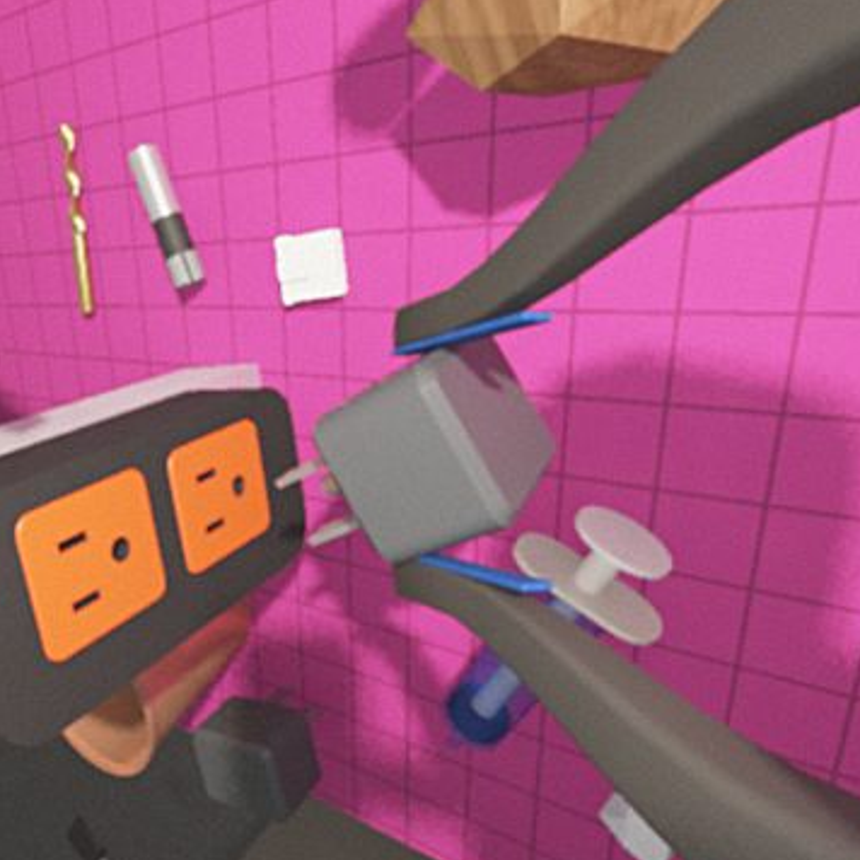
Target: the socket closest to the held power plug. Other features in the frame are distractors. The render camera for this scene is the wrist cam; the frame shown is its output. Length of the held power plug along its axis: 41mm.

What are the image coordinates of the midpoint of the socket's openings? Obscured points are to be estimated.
[224, 493]
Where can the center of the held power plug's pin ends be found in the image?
[312, 497]
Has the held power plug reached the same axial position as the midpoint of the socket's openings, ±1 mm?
No
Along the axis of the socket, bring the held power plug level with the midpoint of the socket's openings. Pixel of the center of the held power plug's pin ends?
[193, 487]
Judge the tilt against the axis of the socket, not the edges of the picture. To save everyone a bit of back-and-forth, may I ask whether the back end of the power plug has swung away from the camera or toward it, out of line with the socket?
Toward
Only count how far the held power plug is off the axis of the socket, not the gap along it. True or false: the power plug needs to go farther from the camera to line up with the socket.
True
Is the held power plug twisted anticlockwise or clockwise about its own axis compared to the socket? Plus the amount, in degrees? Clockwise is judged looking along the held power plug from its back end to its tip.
Anticlockwise, 3 degrees
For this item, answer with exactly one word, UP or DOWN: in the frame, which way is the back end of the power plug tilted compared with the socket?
UP
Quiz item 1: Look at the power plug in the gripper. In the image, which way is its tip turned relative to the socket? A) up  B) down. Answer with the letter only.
B
